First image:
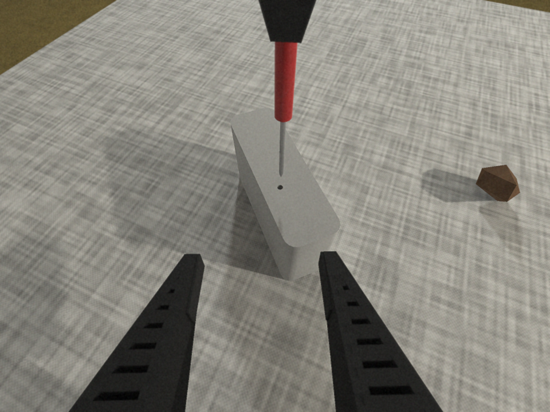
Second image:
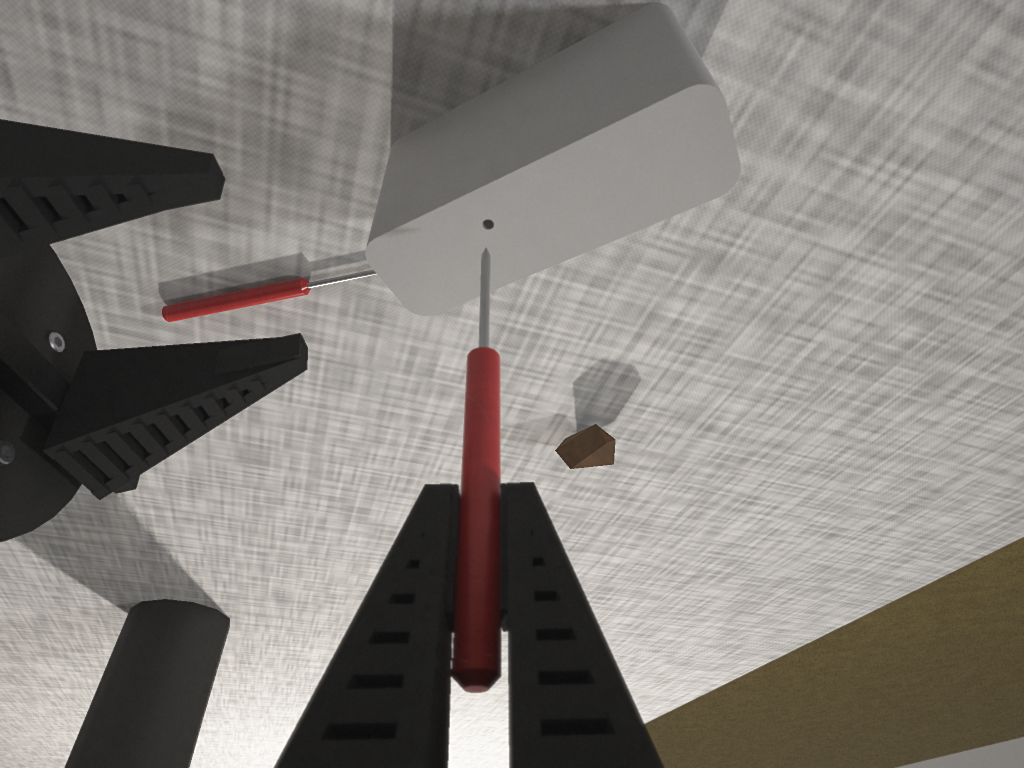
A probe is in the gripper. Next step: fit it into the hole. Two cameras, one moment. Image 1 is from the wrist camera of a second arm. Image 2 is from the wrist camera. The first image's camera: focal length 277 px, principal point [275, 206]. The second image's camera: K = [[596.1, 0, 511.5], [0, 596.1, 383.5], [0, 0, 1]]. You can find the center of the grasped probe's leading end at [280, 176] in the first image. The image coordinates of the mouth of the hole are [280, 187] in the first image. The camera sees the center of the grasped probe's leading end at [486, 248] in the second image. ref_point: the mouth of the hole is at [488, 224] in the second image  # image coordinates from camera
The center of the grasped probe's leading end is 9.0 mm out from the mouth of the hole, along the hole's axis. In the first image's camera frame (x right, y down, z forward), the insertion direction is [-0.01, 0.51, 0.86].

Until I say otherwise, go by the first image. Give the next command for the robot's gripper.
It's lined up and straight, so guide it straight in.

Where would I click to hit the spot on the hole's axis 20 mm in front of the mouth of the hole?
[281, 160]

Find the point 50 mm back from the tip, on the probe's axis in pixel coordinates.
[284, 76]

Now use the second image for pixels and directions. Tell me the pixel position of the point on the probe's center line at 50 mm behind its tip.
[482, 422]

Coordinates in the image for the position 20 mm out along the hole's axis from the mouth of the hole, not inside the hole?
[487, 277]

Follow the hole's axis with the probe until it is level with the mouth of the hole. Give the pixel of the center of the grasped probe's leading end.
[486, 225]

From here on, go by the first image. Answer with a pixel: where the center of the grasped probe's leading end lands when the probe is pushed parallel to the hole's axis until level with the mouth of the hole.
[280, 187]
